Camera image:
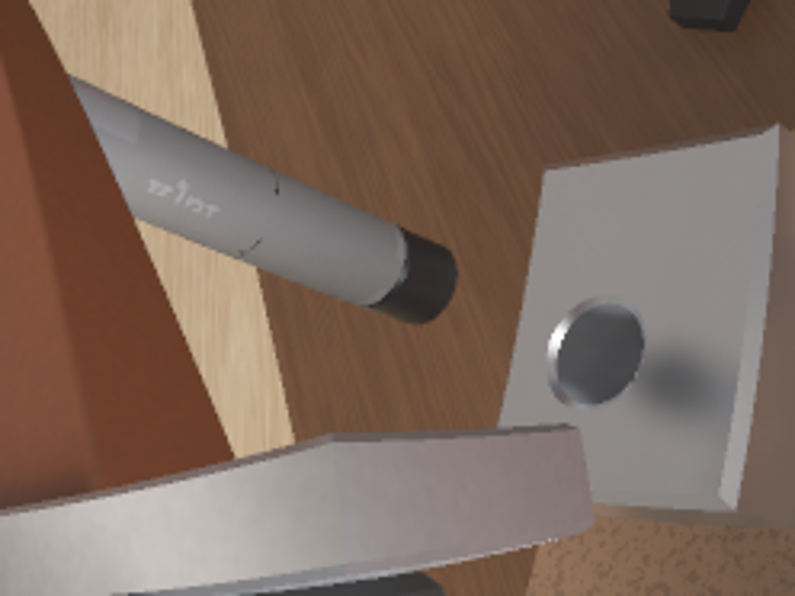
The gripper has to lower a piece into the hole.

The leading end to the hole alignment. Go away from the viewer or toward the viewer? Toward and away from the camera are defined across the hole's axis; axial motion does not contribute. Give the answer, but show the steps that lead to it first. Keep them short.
Leading end at x=429, y=286, hole at x=595, y=352
Gap along the axis ≈ 32.2 mm
Pushed straight in, it lands at x=560, y=339
Its miss has a component of 36.8 px away from the viewer
Scale that way ≈ 5.27 px/mm
Offset = 36.8 / 5.27 = 7.0 mm
So: toward
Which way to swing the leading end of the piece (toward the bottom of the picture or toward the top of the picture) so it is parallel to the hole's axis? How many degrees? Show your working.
Leading end at x=429, y=286
50 mm back along its center line: x=127, y=158
If it were straight, that would be at x=130, y=156
The difference has a component of 3.8 px toward the bottom of the picture
At about 9.35 px/mm, that's 3.8 / 9.35 = 0.4 mm
Its back end leans asin(0.4 / 50) = 0° that way
So: 0°
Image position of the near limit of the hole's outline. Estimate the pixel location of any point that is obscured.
x=634, y=367
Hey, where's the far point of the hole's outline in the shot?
x=558, y=338
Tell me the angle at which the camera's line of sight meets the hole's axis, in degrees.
34
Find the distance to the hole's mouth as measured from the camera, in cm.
17.3 cm
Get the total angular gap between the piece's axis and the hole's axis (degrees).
1
